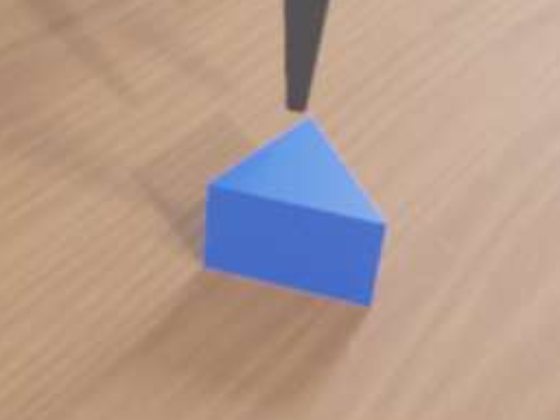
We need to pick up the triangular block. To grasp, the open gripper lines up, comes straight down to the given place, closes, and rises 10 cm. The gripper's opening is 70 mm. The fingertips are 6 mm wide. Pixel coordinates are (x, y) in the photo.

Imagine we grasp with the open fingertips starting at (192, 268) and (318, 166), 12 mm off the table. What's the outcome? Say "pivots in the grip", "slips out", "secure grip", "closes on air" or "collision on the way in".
secure grip
